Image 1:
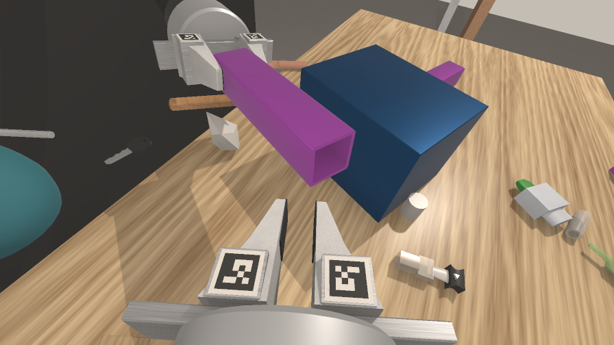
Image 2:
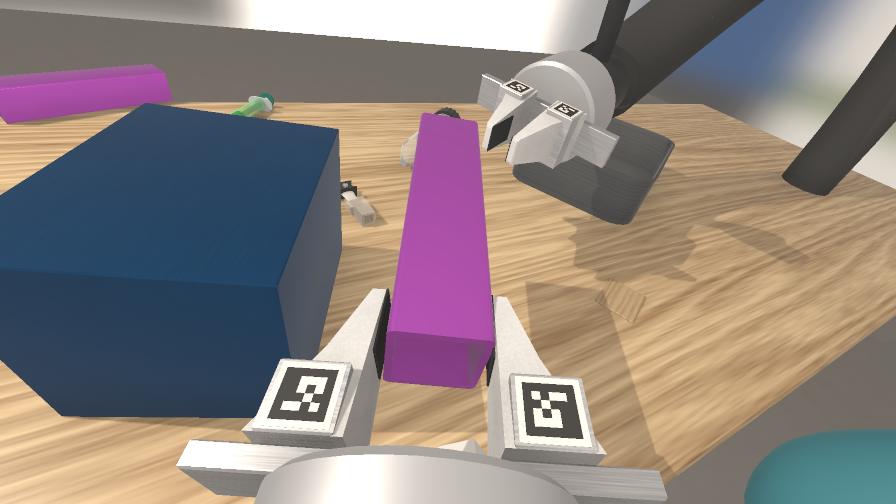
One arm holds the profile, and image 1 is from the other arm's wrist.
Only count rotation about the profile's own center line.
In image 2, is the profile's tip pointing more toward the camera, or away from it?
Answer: Away

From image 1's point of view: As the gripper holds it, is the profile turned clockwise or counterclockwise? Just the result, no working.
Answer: Counterclockwise

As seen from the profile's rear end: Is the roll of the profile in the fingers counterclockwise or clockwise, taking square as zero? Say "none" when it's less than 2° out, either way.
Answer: Clockwise

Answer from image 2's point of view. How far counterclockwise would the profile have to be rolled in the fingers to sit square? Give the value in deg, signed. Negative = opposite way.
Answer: 8
